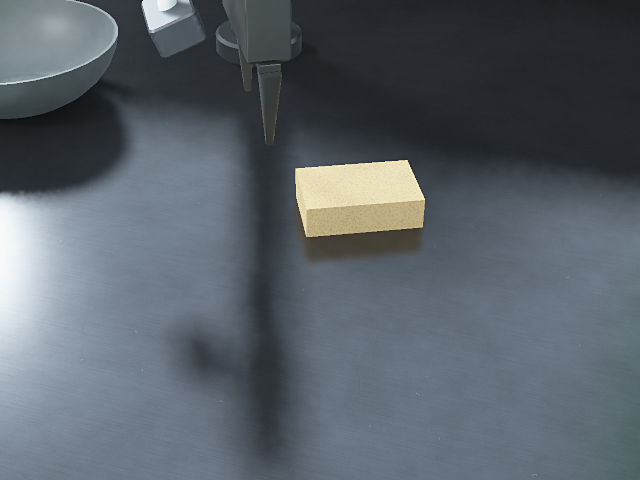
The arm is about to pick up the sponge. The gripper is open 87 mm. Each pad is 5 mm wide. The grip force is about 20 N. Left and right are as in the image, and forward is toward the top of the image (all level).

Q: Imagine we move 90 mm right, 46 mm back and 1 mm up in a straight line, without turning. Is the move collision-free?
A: Yes.
